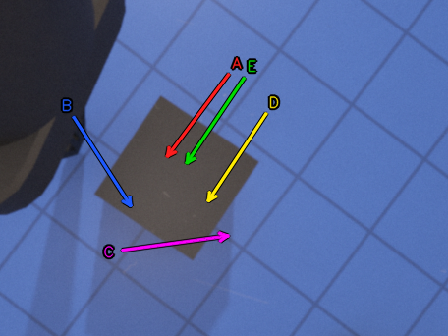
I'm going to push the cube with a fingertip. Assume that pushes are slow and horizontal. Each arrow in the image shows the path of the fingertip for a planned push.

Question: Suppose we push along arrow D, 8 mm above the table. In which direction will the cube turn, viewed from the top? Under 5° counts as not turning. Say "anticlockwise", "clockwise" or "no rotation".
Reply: clockwise
